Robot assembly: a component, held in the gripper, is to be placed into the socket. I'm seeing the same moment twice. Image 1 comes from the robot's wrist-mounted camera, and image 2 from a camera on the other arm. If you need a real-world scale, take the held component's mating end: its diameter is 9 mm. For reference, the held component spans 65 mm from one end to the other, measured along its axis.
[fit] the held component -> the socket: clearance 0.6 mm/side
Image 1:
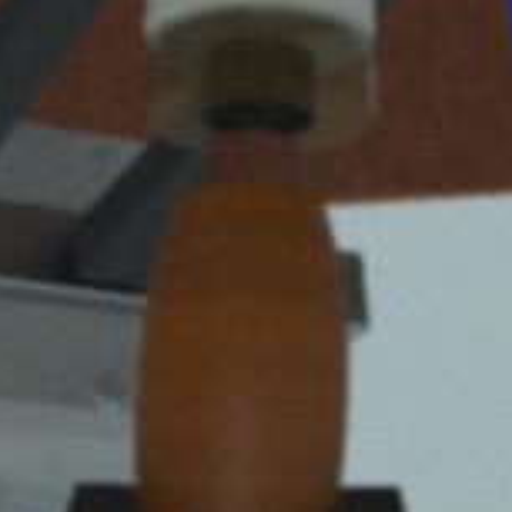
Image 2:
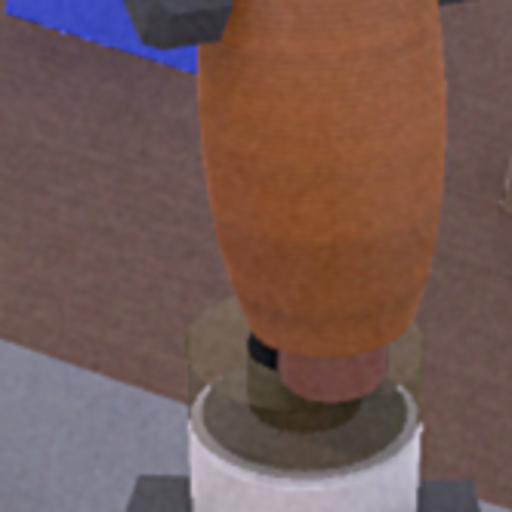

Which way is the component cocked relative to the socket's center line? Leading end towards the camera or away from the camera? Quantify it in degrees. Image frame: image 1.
1 degree away
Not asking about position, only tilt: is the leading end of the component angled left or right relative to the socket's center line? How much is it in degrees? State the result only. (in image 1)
2 degrees right
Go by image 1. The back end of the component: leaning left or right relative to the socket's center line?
Left
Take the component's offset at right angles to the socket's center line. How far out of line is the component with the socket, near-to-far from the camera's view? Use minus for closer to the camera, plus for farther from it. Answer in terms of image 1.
+6.0 mm
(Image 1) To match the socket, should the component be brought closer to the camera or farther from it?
Closer
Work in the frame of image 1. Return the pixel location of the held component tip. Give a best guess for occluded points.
(255, 146)
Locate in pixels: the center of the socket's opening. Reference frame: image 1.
(258, 120)
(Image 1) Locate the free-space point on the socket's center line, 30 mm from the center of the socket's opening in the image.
(255, 449)
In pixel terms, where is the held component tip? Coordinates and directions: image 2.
(333, 373)
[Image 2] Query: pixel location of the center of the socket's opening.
(305, 343)
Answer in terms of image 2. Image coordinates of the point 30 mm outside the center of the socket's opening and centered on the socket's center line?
(306, 19)
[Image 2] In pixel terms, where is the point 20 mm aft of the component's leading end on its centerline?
(324, 158)
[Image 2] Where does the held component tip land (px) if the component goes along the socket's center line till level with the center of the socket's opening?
(333, 378)
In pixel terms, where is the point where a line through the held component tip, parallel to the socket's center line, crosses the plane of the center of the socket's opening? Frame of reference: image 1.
(255, 141)
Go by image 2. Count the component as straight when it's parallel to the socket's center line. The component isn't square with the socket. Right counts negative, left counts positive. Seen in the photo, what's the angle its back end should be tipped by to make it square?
-3°
